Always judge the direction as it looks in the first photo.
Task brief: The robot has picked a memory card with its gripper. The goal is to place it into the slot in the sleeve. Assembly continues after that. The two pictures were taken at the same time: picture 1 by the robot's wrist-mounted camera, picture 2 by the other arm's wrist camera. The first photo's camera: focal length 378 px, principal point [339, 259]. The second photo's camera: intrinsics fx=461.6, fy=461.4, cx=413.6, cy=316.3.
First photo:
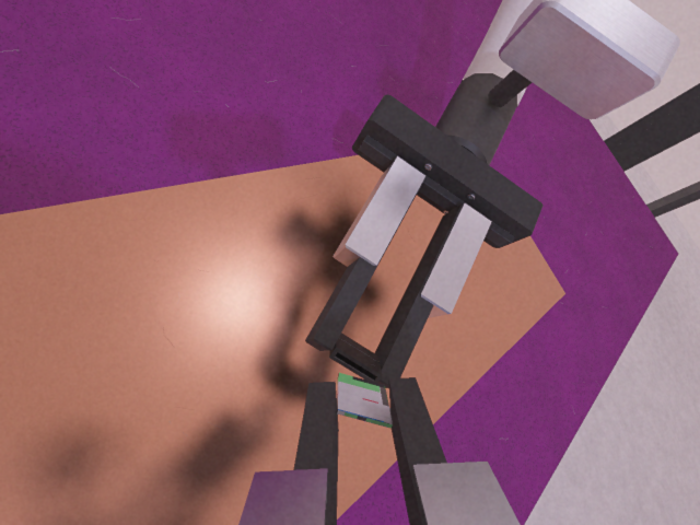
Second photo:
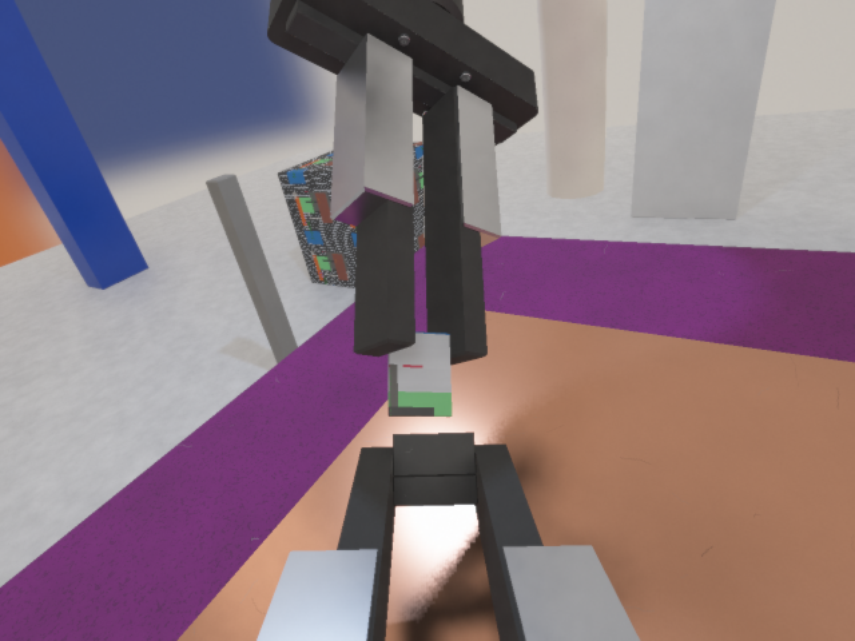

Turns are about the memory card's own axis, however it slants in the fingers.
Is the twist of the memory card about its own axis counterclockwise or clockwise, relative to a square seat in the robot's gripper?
clockwise
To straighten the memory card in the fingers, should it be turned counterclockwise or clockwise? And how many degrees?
counterclockwise, 19.8°
